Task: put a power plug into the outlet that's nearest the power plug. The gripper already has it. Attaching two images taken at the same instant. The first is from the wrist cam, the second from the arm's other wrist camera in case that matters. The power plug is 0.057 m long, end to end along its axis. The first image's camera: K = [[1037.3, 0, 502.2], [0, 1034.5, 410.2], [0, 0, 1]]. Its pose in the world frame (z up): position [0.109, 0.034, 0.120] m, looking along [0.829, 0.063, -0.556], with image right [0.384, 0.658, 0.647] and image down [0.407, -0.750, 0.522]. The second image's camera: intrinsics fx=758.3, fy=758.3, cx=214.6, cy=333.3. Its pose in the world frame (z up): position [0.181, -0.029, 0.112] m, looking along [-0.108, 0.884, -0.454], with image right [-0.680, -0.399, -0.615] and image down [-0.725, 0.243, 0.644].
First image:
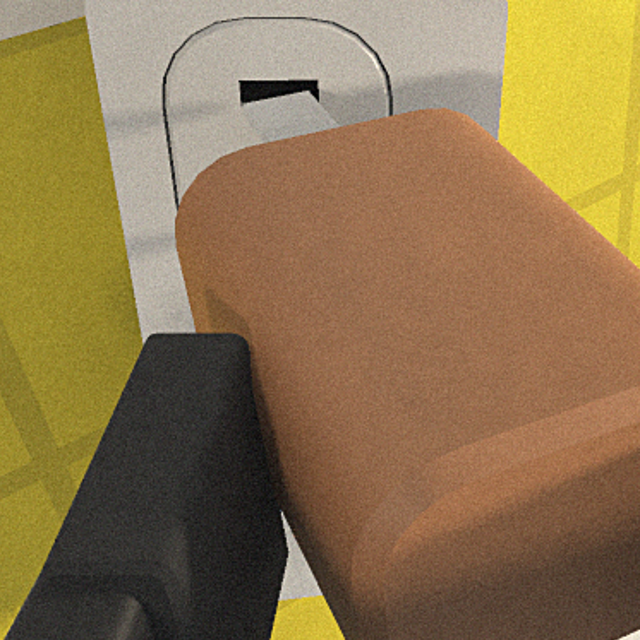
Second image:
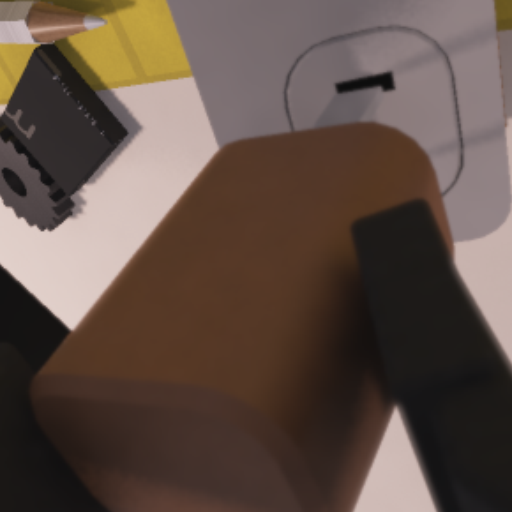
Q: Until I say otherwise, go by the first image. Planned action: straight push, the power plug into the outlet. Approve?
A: No. Swing the power plug's tail end 15° to the left, pivoting on its tip. Roll it 4° clockwise, as seen from its tail end. Then slide it straight in.
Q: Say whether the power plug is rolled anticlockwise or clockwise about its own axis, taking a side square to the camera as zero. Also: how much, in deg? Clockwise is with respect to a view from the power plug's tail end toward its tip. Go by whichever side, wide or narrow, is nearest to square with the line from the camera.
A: clockwise, 26°
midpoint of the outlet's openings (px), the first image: (283, 154)
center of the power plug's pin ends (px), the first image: (284, 164)
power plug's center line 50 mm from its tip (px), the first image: (531, 492)
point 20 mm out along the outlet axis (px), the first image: (298, 260)
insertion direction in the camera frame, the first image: [-0.22, -0.63, 0.74]
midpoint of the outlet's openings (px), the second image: (374, 130)
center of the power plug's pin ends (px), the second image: (373, 138)
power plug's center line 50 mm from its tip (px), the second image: (203, 424)
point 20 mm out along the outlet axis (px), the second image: (363, 215)
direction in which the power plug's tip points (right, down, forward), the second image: [0.44, -0.68, 0.59]
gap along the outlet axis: 2.1 mm
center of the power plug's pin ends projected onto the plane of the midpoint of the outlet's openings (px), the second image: (374, 130)
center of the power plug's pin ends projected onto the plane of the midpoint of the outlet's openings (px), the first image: (283, 155)
